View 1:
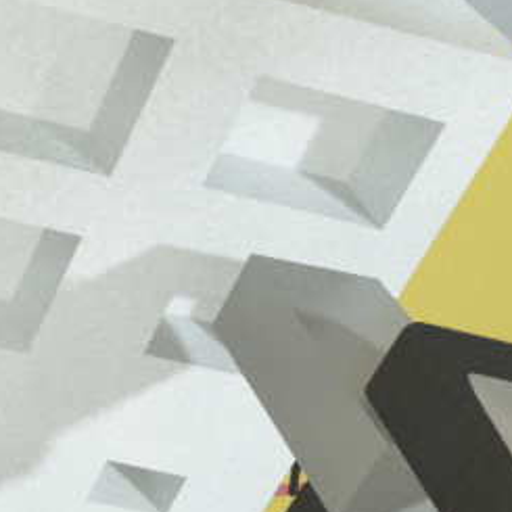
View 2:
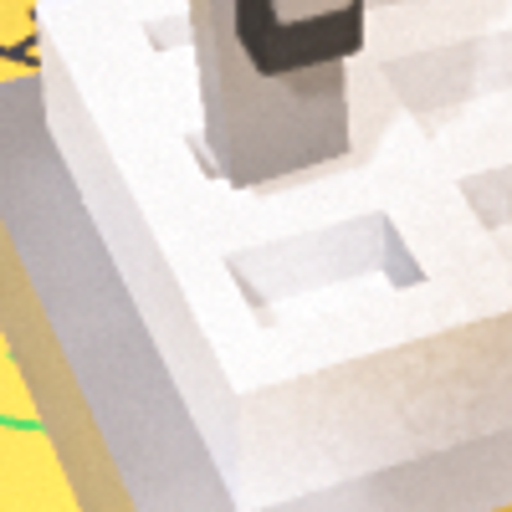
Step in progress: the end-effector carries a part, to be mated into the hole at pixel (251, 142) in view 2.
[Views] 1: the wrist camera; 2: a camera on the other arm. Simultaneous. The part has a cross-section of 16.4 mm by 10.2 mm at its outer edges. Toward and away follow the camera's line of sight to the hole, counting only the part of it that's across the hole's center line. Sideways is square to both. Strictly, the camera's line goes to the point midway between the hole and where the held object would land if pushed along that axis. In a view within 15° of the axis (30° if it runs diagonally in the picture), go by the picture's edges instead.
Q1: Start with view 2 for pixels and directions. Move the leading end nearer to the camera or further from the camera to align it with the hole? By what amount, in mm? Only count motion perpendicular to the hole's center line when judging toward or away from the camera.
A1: Further, 10.9 mm

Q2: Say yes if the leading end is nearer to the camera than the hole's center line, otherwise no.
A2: Yes

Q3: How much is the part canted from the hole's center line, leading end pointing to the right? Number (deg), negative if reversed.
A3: 3

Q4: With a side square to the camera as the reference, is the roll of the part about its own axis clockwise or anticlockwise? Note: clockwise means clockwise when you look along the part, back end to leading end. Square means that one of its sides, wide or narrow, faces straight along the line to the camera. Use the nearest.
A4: Anticlockwise

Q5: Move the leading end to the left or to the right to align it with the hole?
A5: Left

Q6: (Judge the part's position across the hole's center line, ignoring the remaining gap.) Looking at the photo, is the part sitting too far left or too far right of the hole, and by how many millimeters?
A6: Too far right, 3.5 mm

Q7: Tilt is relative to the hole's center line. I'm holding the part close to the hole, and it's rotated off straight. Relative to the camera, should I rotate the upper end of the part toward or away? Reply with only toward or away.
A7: away

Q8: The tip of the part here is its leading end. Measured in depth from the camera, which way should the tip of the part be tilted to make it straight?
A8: Toward the camera

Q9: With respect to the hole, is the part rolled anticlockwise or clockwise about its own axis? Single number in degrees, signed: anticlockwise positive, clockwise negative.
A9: 0
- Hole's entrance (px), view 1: (222, 334)
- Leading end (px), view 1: (294, 302)
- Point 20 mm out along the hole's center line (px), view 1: (274, 436)
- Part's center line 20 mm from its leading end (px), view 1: (372, 409)
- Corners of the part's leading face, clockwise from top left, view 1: (250, 252), (378, 278), (335, 349), (211, 325)
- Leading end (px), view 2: (277, 147)
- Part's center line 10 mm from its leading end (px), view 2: (272, 92)
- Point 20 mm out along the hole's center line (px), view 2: (249, 30)
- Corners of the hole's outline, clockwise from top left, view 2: (180, 133), (294, 103), (322, 151), (207, 182)
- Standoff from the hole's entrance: 9.0 mm
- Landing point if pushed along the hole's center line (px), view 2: (278, 197)
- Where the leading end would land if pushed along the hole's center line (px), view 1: (269, 260)

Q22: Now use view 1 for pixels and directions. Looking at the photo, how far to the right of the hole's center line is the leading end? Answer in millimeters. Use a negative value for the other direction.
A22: 9.0

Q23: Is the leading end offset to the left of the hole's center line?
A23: No

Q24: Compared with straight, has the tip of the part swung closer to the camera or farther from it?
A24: closer
